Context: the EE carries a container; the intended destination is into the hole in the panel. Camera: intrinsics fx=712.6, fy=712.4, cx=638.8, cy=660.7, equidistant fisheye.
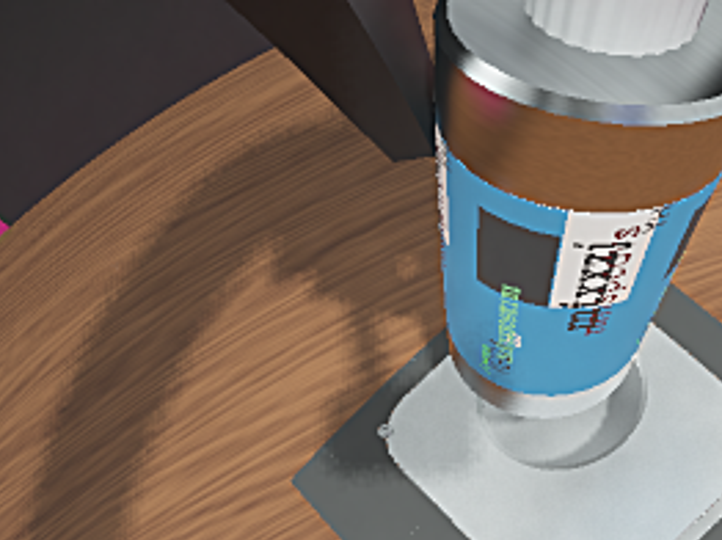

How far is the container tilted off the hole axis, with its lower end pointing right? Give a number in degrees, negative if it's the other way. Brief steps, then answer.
Lower end at [542, 337]
50 mm back along its center line: [561, 232]
If it were straight, that would be at [510, 231]
The difference has a component of 49.0 px right
At about 4.64 px/mm, that's 49.0 / 4.64 = 10.6 mm
Its tail end leans asin(10.6 / 50) = 12° that way, so its lower end points left
Final answer: -12

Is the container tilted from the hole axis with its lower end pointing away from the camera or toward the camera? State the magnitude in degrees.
4 deg away

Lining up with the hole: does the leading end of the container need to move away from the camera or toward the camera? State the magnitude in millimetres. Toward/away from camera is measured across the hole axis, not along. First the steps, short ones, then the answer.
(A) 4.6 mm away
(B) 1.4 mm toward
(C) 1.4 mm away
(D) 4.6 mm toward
Lower end at [542, 337], hole at [560, 389]
Gap along the axis ≈ 46.0 mm
Pushed straight in, it lands at [561, 401]
Its miss has a component of 11.9 px toward the camera
Scale that way ≈ 2.6 px/mm
Offset = 11.9 / 2.6 = 4.6 mm
Final answer: A

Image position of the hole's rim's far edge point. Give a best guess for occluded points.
[541, 324]

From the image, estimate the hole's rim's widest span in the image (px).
162

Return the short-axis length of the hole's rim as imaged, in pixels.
141

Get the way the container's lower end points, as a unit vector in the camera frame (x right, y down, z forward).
[-0.21, 0.05, 0.98]

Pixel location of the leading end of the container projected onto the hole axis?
[541, 323]
